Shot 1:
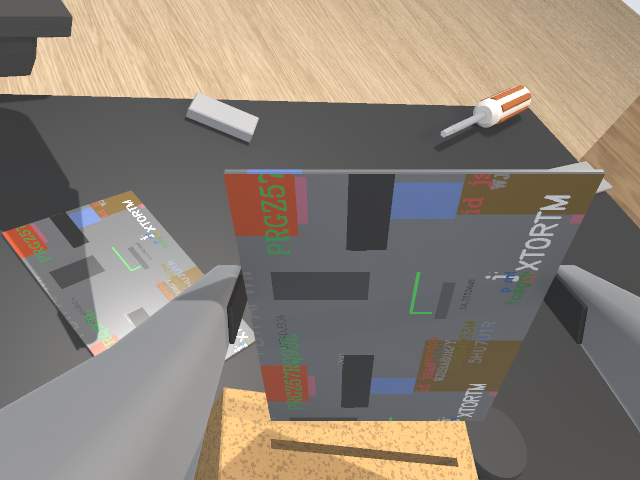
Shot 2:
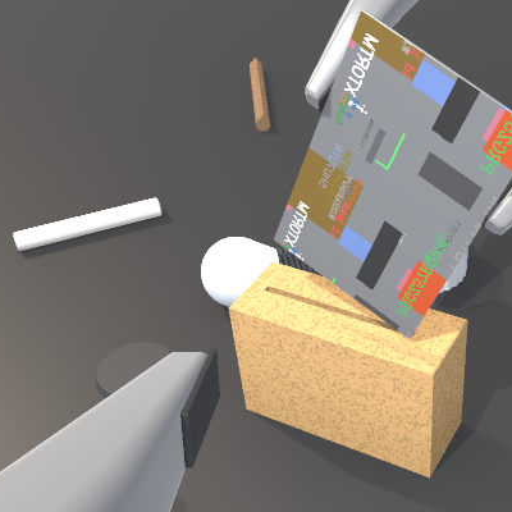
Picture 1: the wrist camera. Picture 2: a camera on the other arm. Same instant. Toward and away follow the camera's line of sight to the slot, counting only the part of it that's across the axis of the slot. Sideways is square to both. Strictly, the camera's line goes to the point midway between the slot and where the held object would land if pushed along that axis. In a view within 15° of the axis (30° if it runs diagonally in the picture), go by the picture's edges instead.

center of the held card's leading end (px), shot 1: (377, 419)
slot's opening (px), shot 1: (369, 453)
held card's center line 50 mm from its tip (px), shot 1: (393, 311)
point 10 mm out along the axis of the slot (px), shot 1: (386, 438)
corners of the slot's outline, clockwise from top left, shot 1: (270, 438), (456, 458), (458, 467), (270, 448)
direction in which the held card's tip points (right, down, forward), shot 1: [0.00, 0.64, 0.76]
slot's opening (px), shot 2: (337, 310)
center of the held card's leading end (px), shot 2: (341, 288)
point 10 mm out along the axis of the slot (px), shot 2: (336, 286)
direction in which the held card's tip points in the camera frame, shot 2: [-0.34, 0.60, 0.72]
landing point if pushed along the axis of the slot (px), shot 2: (343, 319)
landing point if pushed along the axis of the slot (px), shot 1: (355, 440)

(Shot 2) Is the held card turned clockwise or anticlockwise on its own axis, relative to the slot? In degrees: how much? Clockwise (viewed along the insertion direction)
clockwise, 4 deg

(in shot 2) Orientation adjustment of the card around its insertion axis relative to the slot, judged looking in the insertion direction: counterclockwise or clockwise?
counterclockwise

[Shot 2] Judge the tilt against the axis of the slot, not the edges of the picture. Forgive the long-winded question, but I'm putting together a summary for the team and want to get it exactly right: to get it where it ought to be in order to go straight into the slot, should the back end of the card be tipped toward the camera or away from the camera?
Away

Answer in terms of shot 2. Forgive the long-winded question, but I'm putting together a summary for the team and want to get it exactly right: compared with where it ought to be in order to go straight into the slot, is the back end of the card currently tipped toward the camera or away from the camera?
Toward

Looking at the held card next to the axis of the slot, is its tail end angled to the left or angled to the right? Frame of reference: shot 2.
right

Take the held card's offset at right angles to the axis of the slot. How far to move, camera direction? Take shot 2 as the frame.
4.7 mm away from the camera.

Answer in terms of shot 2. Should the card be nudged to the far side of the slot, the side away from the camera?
Yes
